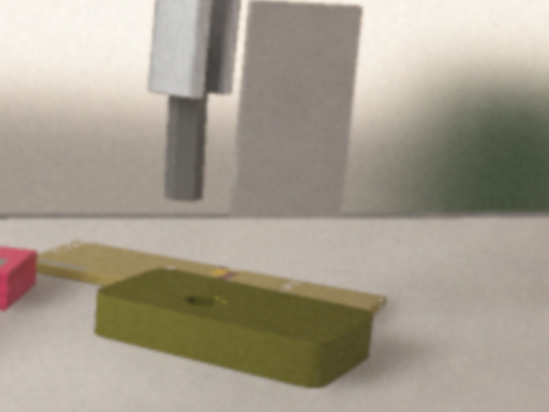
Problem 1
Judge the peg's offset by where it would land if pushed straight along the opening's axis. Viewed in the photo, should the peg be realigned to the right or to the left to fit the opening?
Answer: Right

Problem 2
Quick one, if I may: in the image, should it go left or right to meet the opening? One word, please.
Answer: right

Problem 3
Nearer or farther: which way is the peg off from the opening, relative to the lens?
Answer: Farther

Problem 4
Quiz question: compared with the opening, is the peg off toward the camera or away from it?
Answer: Away from it
